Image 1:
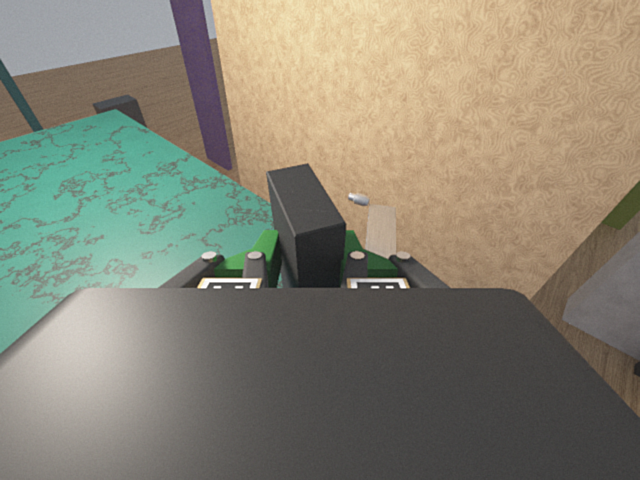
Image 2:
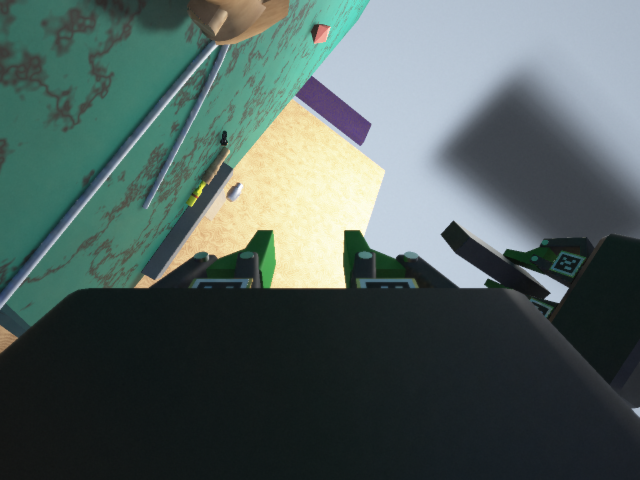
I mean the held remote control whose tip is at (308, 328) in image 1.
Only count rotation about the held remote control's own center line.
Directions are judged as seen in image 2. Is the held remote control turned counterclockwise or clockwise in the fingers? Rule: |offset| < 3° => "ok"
clockwise

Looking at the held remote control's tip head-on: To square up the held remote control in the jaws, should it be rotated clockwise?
no
